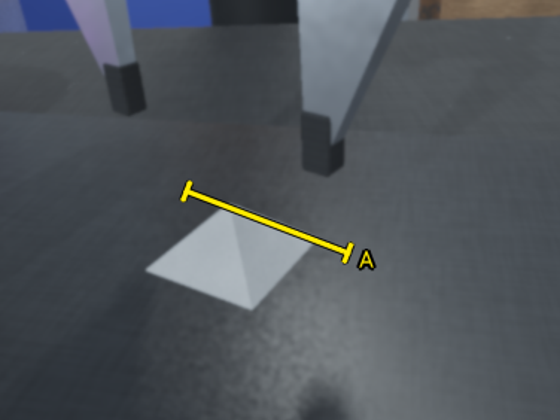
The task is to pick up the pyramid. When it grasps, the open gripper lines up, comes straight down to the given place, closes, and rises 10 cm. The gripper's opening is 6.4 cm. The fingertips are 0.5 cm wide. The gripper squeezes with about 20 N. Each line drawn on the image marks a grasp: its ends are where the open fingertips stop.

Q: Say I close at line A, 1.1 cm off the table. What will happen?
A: It slips out of the fingers as they lift.
